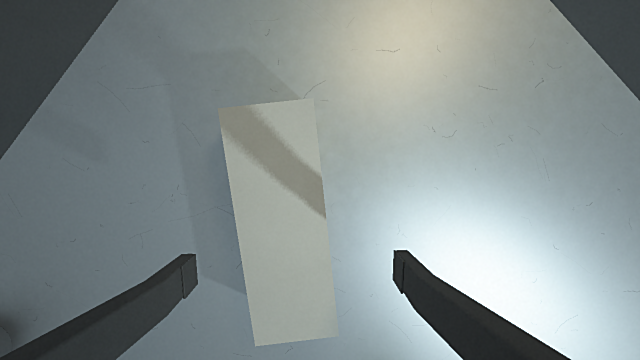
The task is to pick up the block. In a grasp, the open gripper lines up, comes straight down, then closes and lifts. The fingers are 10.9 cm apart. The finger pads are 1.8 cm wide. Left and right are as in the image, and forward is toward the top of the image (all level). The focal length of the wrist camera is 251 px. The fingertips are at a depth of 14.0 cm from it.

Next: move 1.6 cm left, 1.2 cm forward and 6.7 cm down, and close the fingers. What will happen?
It's held firmly, and lifts cleanly.

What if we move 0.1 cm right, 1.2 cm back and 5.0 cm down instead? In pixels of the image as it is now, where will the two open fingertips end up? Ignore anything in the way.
(229, 251) and (372, 249)

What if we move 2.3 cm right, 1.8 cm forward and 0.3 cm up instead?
(237, 239) and (438, 235)

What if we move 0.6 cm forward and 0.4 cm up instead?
(192, 262) and (395, 258)

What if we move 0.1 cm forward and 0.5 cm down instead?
(201, 263) and (390, 259)
